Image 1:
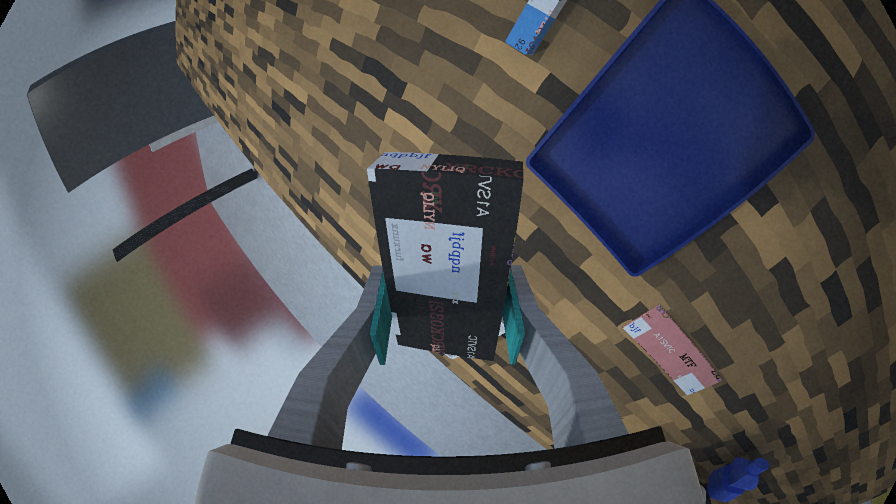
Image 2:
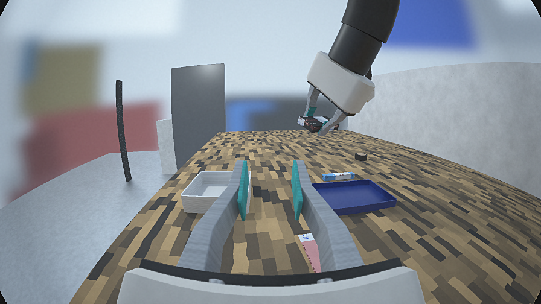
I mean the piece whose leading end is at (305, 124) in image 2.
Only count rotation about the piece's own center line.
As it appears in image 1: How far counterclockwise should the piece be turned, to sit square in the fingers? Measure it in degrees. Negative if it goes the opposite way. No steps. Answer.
12

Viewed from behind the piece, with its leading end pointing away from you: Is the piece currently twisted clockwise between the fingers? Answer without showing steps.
Yes

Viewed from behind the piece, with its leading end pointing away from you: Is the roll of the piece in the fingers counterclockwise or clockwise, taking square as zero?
Clockwise
